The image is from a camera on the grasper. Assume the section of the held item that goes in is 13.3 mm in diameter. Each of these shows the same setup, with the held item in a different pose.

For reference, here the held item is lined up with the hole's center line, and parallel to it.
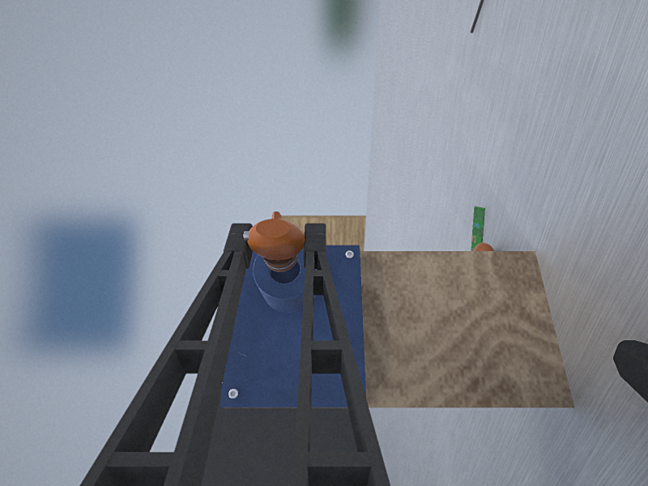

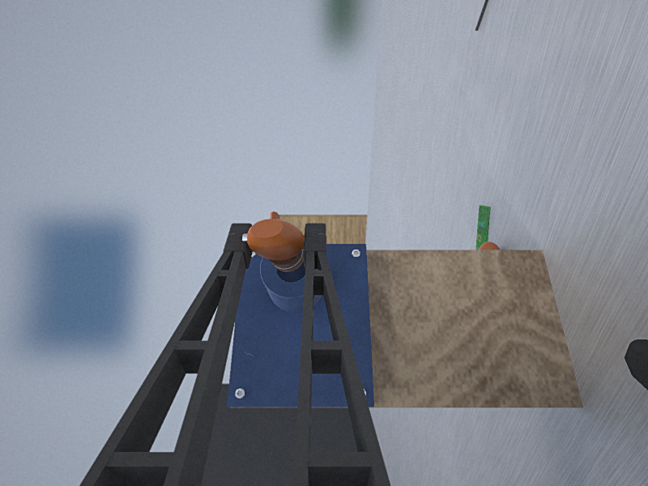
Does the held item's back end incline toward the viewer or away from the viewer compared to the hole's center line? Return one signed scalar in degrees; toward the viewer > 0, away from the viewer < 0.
-3
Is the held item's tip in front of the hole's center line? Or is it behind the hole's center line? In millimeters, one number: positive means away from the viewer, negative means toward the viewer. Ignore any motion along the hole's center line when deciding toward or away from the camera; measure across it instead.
-0.1
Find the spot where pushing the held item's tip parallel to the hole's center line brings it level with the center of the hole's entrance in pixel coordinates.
[291, 267]
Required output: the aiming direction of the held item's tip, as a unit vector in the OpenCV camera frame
[0.20, 0.39, 0.90]
